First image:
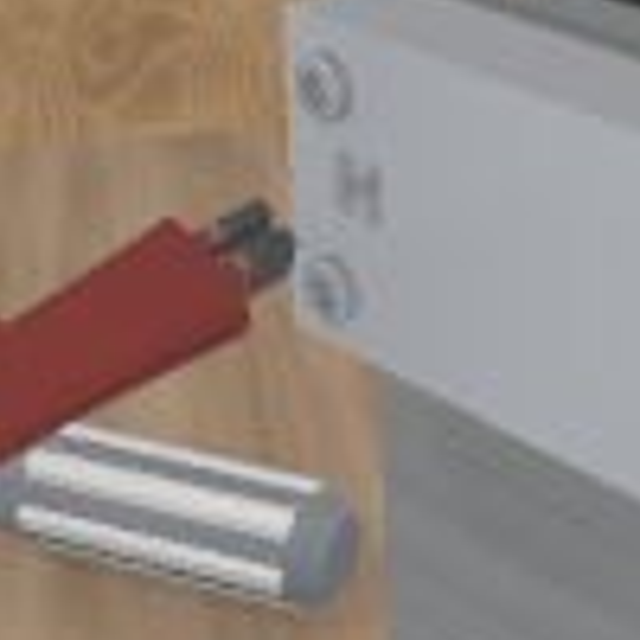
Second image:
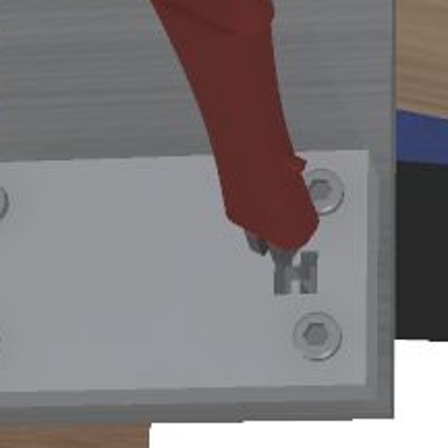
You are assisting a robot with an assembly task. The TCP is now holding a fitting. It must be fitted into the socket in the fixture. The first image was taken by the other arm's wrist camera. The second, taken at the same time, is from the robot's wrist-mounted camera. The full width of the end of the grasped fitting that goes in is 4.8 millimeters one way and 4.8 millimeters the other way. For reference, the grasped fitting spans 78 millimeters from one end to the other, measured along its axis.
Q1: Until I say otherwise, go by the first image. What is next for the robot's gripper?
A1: Tilt the fitting's rear end 8.0 degrees up in the image and 8.3 degrees toward the camera, pivoting on its tip. Roll it 30.7 degrees counterclockwise, as seen from its rear end. Shift the fitting 1.0 mm up in the image. Then guide it straight in.
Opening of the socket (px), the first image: (358,188)
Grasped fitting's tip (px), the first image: (275,235)
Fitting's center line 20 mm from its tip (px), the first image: (45,369)
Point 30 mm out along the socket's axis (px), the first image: (20,319)
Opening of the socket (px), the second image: (295,272)
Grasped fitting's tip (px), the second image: (280,243)
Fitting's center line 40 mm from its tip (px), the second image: (214,18)
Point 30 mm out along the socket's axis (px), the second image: (236,188)
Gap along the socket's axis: 8.4 mm
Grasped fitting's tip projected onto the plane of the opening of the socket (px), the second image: (294,263)
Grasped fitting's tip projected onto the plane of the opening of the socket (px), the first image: (360,202)
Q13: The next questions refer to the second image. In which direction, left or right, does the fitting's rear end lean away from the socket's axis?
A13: Right
